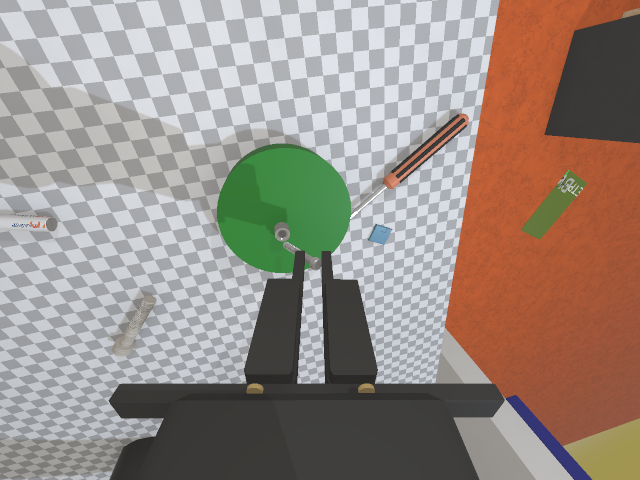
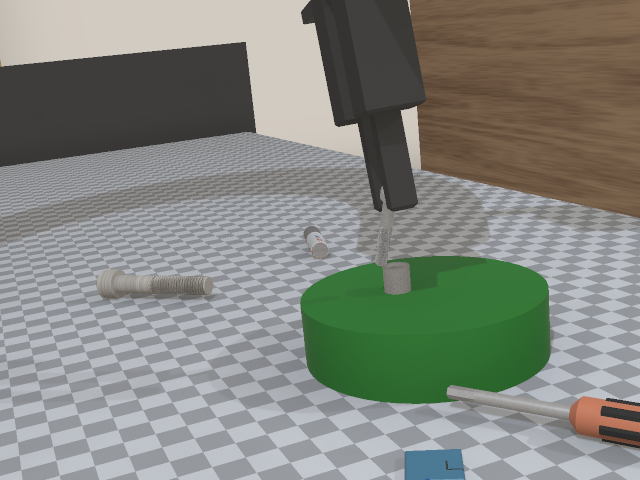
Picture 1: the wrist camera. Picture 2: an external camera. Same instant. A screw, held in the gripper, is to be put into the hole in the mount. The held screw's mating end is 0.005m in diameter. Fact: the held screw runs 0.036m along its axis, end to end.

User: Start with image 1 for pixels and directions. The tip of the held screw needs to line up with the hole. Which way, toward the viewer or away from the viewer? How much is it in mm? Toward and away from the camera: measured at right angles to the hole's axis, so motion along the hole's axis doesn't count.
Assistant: 6.8 mm toward
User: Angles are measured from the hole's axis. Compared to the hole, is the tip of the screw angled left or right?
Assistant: Left.
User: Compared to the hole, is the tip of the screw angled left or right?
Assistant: Left.
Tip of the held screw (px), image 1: [285, 244]
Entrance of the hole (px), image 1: [282, 234]
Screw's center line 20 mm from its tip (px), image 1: [302, 255]
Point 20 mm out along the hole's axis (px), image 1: [284, 248]
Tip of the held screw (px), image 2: [380, 262]
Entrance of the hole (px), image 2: [395, 265]
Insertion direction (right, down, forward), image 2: [0.10, 0.97, 0.24]
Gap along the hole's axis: 2.9 mm
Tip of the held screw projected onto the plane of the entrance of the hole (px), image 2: [381, 269]
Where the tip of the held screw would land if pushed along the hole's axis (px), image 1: [285, 242]
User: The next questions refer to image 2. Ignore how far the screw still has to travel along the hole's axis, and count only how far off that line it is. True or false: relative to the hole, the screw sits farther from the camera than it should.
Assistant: False
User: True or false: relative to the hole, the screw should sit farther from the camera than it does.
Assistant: True
